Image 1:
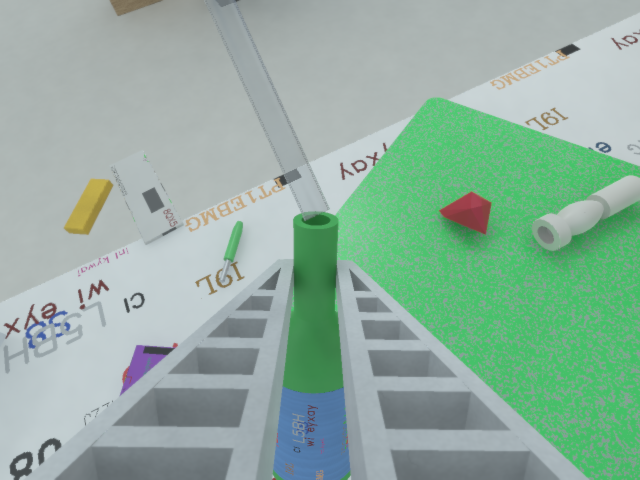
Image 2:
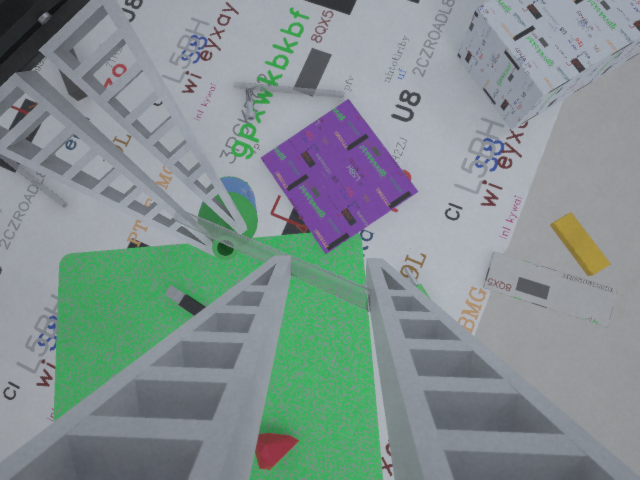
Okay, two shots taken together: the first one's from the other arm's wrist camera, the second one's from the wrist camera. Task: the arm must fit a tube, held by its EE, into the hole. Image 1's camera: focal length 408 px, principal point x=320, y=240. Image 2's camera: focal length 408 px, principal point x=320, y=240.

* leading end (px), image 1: x=317, y=214
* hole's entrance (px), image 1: x=315, y=219
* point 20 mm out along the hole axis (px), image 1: x=317, y=149
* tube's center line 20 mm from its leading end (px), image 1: x=277, y=127
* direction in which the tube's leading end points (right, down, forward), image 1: [0.41, 0.91, 0.04]
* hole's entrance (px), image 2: x=225, y=248
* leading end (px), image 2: x=180, y=216
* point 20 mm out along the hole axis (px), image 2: x=223, y=263
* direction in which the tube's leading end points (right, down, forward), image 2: [-0.70, -0.25, 0.66]
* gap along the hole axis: 13 mm
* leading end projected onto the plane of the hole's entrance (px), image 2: x=183, y=208
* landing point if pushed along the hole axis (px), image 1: x=316, y=268
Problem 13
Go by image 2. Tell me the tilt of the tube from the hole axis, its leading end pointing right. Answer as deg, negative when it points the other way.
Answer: -32.6
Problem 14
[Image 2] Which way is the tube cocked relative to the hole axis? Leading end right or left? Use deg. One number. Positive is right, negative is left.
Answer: -32.6
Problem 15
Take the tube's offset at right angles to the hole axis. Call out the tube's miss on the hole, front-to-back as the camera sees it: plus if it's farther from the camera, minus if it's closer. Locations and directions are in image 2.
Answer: -14 mm
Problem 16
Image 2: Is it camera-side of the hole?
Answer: Yes.
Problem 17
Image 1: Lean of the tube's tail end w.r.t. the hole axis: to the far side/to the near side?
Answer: far side
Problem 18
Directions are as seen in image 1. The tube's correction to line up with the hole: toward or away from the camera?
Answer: Away
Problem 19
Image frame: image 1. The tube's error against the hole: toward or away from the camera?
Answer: Toward
